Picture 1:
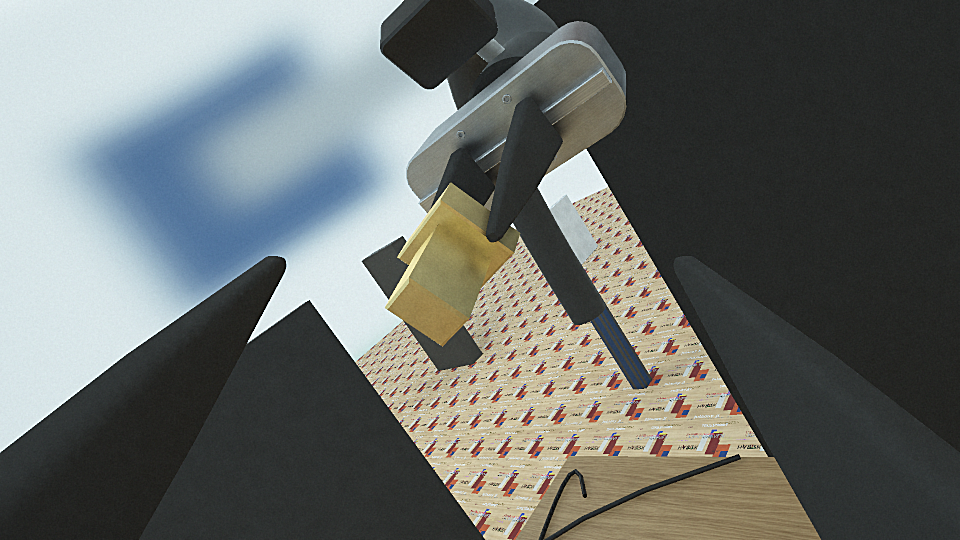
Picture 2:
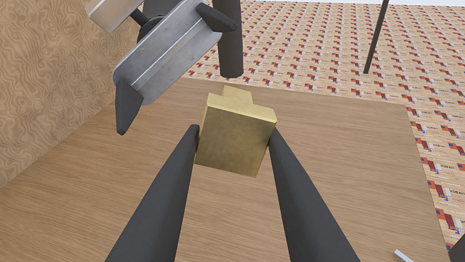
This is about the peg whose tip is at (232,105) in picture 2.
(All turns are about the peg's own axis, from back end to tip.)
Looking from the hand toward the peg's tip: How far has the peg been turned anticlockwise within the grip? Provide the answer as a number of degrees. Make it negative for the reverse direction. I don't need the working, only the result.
-15
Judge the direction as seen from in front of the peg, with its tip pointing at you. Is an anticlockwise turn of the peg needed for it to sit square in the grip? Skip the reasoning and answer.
No
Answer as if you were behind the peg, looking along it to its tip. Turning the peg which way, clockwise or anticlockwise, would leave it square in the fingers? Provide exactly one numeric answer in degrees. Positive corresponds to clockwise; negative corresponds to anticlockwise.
-15
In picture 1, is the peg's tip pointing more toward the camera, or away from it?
Toward
